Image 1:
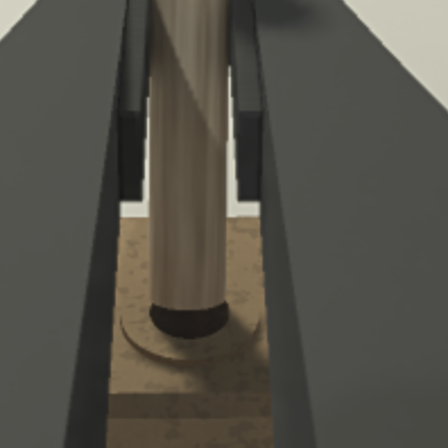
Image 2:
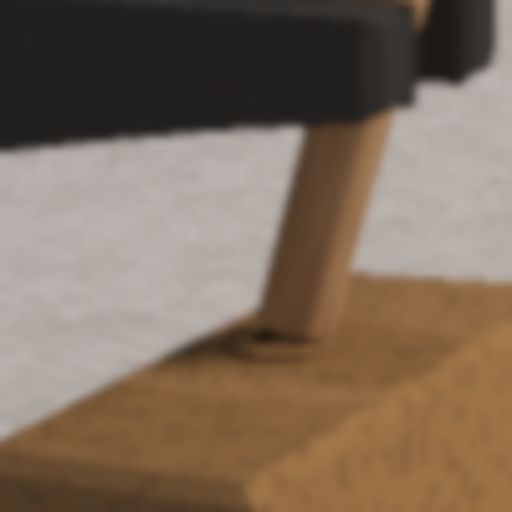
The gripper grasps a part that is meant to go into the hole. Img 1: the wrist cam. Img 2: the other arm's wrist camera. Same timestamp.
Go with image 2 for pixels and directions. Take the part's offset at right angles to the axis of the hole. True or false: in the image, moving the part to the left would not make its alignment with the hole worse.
True
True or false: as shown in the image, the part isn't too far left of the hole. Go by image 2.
True
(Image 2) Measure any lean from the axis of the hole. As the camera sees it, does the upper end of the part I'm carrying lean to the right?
Yes
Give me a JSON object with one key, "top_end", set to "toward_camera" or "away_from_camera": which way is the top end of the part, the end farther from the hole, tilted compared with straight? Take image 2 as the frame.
{"top_end": "toward_camera"}
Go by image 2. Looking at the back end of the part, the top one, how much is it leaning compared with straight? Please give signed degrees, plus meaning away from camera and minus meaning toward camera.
-12°
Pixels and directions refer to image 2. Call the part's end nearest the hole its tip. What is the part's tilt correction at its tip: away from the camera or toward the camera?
The tip needs 12° toward the camera.
